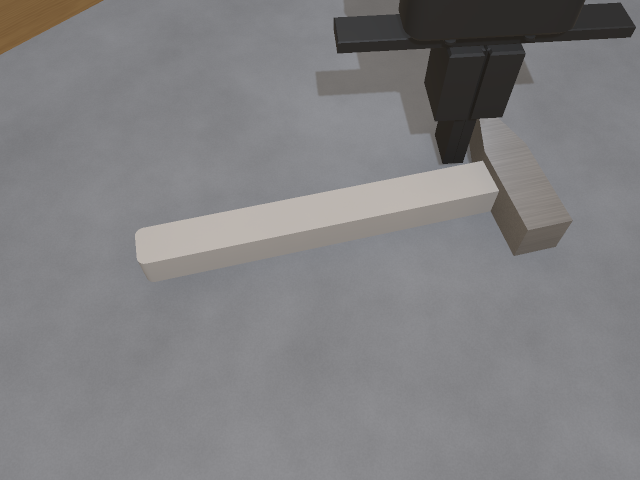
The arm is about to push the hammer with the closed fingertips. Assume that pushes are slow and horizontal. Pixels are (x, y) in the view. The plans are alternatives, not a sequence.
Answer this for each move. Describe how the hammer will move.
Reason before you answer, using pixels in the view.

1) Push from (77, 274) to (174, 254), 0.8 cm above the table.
Center of mass: (489, 187)
The line of the push goes through the center of mass.
That leaves almost no lever to turn it.
Answer: It slides along with almost no turn.

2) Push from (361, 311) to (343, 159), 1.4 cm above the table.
Center of mass: (489, 187)
Looking along the push, its line passes 7.3 cm left of the center of mass.
Pushing on the left turns it clockwise.
Answer: It slides, and turns clockwise by about 35° (seen from above).

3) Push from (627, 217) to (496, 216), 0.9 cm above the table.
Center of mass: (489, 187)
Looking along the push, its line passes 1.7 cm left of the center of mass.
Pushing on the left turns it clockwise.
Answer: It slides, and turns clockwise by about 25° (seen from above).

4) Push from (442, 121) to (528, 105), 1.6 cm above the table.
Center of mass: (489, 187)
Looking along the push, its line passes 4.6 cm left of the center of mass.
Pushing on the left turns it clockwise.
Answer: It slides, and turns clockwise by about 35° (seen from above).

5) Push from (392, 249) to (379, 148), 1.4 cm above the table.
Center of mass: (489, 187)
Looking along the push, its line passes 5.4 cm left of the center of mass.
Pushing on the left turns it clockwise.
Answer: It slides, and turns clockwise by about 45° (seen from above).

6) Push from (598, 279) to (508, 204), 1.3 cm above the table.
Center of mass: (489, 187)
Looking along the push, its line passes 0.2 cm left of the center of mass.
That leaves almost no lever to turn it.
Answer: It slides along with almost no turn.
